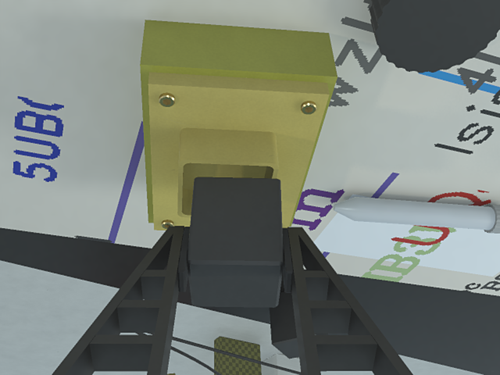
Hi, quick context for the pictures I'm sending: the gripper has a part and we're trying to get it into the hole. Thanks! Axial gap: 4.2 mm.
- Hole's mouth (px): (225, 191)
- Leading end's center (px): (237, 202)
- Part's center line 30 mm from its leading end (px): (235, 282)
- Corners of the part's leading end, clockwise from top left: (196, 176), (278, 178), (273, 224), (200, 223)
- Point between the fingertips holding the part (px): (236, 236)
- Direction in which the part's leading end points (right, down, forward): [0.00, -0.78, 0.63]
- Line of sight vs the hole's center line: 53°
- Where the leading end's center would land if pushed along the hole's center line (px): (237, 191)
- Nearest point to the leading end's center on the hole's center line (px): (226, 202)
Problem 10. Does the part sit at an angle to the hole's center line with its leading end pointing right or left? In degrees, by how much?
Right, 3°
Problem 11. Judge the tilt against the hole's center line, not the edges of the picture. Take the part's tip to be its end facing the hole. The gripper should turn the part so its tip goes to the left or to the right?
So the tip goes to the left.
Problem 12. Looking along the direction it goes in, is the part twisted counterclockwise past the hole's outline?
Yes.
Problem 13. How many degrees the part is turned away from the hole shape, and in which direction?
5° counterclockwise
